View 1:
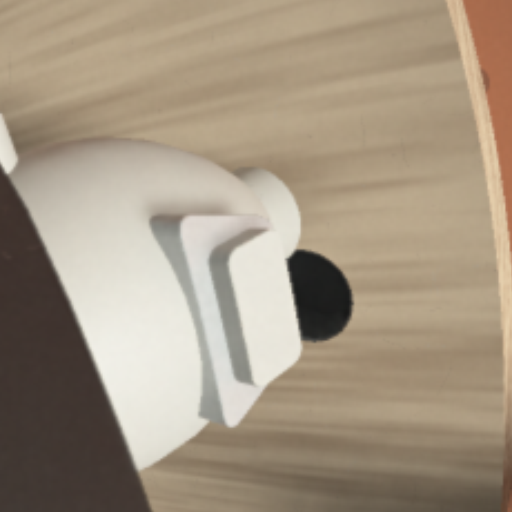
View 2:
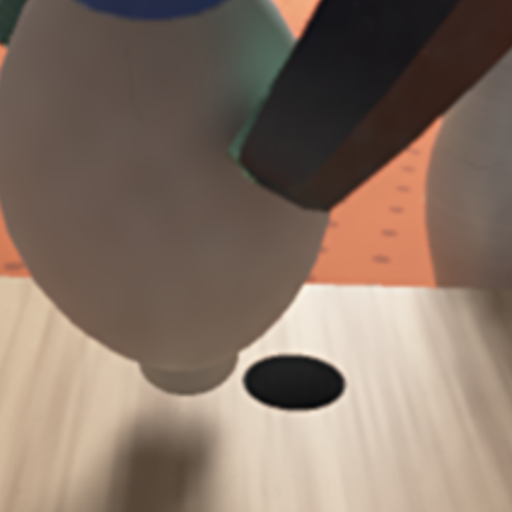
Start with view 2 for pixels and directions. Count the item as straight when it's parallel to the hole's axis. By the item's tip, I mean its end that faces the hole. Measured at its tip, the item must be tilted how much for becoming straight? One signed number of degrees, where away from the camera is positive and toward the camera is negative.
-18°

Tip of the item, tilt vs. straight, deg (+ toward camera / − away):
-18°

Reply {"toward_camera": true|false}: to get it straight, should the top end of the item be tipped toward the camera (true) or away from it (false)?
{"toward_camera": false}

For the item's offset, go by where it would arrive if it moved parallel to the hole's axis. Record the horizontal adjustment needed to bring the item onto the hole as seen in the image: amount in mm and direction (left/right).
14.0 mm right

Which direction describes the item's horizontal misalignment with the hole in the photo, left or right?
Left

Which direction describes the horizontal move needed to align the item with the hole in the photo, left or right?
Right

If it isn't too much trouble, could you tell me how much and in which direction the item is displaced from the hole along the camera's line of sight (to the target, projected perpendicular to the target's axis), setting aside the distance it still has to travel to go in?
1.9 mm toward the camera

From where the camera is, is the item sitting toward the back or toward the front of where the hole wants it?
front

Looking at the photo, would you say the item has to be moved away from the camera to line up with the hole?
Yes

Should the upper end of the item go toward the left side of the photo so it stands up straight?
No

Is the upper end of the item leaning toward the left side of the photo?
Yes

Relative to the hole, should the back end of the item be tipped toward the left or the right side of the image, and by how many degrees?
Toward the right side, 2 degrees
